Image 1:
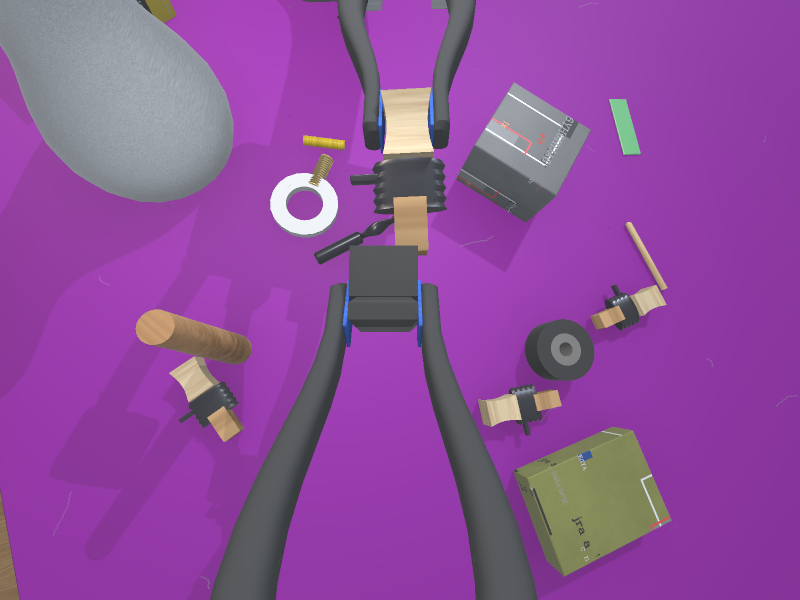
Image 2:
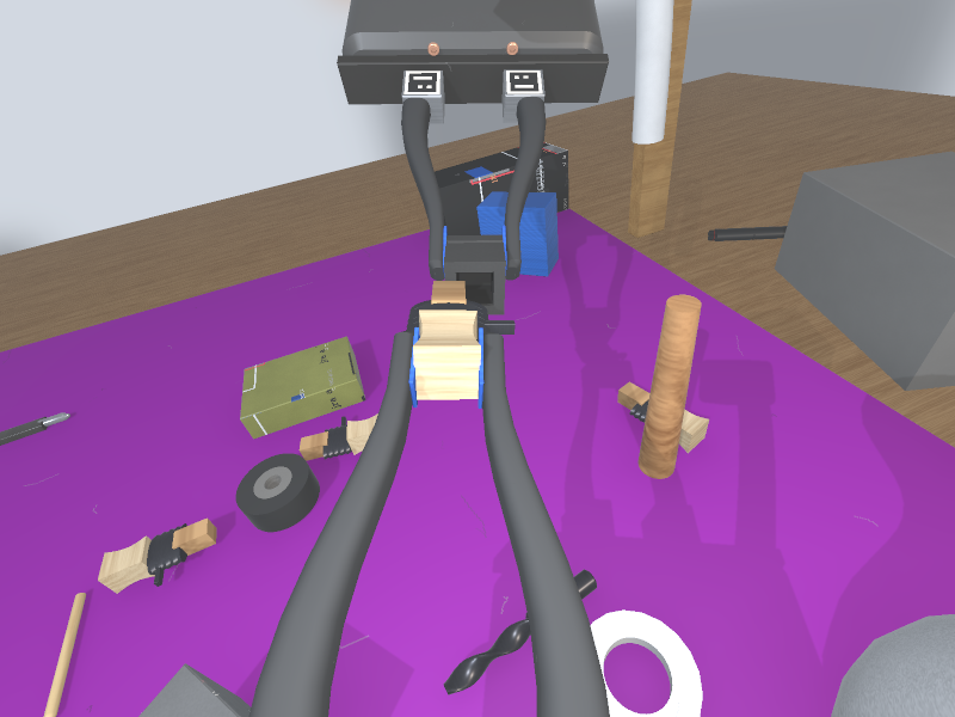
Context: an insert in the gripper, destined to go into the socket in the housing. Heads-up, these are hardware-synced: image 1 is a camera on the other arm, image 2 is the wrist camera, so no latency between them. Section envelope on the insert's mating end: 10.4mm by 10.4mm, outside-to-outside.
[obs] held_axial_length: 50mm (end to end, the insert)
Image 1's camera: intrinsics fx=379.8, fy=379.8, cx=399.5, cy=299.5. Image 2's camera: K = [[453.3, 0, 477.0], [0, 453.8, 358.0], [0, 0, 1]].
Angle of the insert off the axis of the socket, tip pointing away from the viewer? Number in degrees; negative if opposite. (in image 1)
8

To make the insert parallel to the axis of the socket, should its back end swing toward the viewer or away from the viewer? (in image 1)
Away

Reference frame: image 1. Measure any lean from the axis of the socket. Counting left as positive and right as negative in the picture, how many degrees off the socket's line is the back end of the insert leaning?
2°

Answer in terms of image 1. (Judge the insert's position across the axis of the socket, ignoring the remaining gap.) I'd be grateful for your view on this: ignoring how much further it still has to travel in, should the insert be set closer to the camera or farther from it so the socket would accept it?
closer

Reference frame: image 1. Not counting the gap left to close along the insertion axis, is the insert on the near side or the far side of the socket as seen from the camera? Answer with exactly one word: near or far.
far

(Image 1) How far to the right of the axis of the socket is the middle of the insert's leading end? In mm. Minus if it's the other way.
8.8

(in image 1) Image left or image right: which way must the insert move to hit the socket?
Image left

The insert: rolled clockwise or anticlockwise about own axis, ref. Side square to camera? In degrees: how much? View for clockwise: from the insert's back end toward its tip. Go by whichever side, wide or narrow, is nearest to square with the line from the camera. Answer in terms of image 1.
Anticlockwise, 1 deg

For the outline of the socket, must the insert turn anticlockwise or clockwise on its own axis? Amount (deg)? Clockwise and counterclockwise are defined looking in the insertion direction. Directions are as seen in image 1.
Anticlockwise, 2 deg
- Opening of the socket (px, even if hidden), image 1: [384, 255]
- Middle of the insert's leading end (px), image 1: [411, 253]
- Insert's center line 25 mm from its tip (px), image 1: [409, 178]
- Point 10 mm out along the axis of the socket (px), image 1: [385, 225]
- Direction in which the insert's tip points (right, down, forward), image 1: [0.04, 1.00, -0.04]
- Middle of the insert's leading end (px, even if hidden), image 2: [449, 294]
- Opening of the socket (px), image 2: [475, 289]
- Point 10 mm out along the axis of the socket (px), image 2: [475, 304]
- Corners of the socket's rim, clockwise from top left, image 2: [457, 273], [492, 273], [492, 304], [458, 304]
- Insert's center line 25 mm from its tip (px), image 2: [448, 327]
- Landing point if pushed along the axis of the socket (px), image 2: [449, 293]
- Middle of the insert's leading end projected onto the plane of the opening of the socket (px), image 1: [412, 256]
